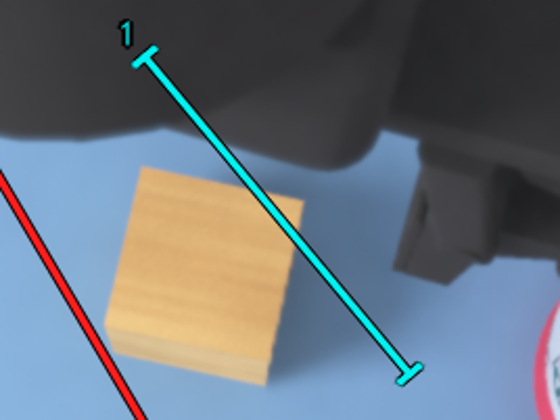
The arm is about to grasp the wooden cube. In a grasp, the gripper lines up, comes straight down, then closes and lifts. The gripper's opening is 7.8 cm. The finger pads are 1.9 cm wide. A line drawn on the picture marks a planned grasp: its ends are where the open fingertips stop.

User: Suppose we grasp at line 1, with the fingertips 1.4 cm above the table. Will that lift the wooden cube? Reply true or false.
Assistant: false
